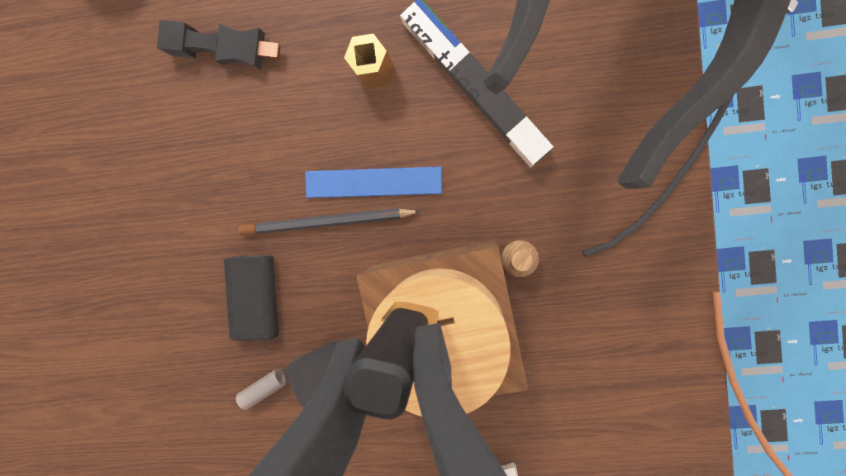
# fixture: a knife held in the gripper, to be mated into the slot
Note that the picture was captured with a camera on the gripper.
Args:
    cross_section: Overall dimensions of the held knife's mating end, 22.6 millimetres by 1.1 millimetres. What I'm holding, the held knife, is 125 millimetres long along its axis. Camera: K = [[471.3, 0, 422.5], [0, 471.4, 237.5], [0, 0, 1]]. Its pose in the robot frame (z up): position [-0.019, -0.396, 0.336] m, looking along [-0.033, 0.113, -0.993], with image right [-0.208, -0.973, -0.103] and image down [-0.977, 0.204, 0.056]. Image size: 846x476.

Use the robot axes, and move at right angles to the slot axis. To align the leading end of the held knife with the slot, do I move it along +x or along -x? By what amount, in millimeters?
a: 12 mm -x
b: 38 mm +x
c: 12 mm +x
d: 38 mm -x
a

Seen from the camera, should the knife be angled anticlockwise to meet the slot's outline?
Yes

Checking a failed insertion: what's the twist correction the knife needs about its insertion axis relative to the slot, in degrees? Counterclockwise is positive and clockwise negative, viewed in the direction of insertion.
24°

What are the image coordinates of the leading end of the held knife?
(418, 304)

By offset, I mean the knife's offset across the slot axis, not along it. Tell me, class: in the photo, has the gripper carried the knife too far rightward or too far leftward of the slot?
It has carried it too far leftward.

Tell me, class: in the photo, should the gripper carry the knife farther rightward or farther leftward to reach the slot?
It should carry it farther rightward.

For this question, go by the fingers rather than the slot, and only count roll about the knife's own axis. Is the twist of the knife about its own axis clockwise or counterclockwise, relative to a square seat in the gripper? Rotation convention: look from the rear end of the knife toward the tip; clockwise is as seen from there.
clockwise

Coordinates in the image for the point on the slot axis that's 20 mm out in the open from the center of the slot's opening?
(427, 335)

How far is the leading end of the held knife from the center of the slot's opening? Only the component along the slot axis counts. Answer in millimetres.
Hard to tell when looking along the axis: probably 0 to 22 mm. A side view would settle it.

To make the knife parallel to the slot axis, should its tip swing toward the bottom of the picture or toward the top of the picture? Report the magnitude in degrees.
up, 1 degree

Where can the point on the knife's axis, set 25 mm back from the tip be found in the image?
(413, 314)

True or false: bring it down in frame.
True

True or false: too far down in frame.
False

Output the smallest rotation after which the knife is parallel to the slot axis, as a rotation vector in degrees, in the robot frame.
[-2, -1, 0]

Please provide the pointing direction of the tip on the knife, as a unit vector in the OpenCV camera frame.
[0.07, -0.03, 1.00]

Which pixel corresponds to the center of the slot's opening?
(430, 325)

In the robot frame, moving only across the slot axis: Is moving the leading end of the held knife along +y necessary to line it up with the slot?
no

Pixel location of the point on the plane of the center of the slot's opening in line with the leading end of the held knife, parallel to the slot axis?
(418, 303)

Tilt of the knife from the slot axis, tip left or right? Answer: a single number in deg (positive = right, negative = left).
-2

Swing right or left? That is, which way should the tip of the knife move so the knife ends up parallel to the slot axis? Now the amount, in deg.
right, 2 degrees
